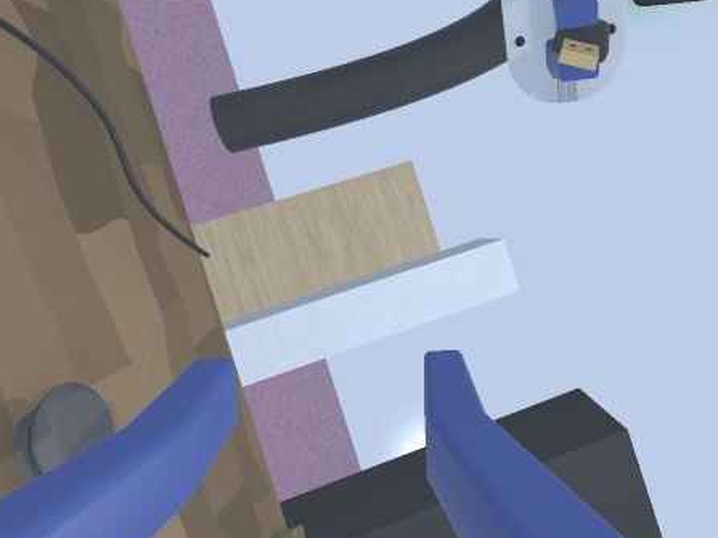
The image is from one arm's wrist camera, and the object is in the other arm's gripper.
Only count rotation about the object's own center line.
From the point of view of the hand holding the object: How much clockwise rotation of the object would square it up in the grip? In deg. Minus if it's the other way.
18
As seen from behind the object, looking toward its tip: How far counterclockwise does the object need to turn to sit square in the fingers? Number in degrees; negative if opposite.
-18
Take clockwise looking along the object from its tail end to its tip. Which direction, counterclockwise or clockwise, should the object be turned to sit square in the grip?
clockwise
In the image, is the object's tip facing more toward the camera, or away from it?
toward
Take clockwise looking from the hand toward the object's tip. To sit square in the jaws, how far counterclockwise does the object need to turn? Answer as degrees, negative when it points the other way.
-18
